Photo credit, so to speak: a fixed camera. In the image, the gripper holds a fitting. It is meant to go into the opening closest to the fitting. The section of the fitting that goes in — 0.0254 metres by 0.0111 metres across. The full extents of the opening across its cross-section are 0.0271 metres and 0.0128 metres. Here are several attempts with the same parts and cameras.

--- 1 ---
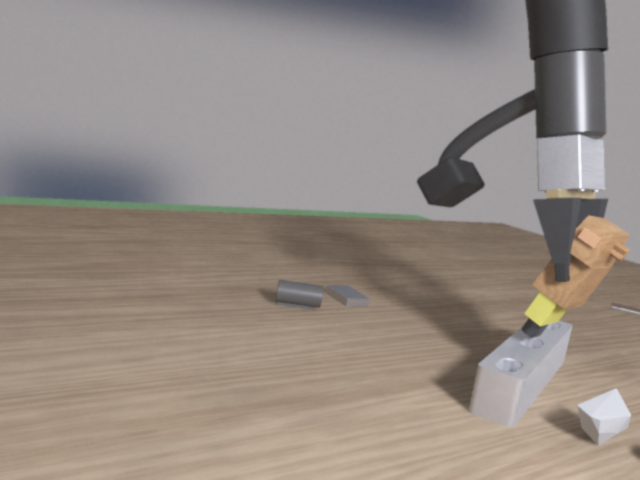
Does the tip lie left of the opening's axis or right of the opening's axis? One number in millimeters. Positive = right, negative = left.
-2.6

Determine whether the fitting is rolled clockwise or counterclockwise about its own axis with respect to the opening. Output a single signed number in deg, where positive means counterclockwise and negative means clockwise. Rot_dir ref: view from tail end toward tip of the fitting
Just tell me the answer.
-8

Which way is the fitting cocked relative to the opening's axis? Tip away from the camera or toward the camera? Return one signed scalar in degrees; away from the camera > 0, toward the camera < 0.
2

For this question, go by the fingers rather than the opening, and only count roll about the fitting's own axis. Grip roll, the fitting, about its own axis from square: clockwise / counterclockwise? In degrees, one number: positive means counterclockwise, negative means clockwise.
-1
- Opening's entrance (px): (532, 342)
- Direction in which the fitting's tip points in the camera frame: [-0.49, 0.82, 0.31]
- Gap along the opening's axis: 7.3 mm

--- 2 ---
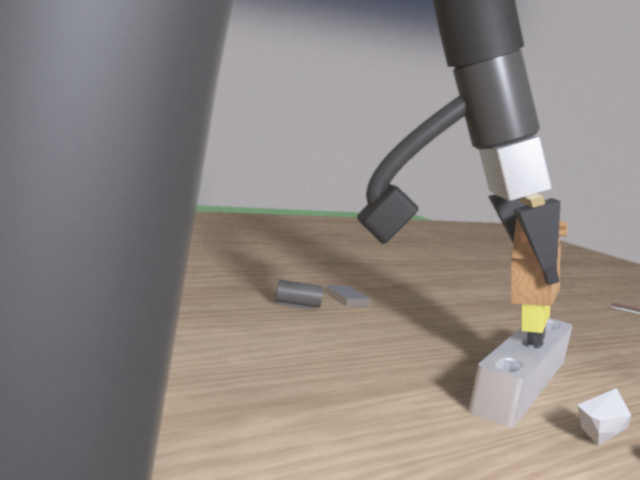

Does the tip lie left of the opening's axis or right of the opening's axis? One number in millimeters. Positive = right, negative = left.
2.3

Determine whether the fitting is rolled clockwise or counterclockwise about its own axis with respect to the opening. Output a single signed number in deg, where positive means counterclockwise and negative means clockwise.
4

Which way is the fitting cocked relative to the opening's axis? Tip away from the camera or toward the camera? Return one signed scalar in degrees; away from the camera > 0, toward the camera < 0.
5

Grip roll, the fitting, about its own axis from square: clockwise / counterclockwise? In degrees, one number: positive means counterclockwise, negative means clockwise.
-25
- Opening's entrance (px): (532, 342)
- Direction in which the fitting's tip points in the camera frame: [0.06, 0.98, 0.21]
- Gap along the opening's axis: 2.0 mm
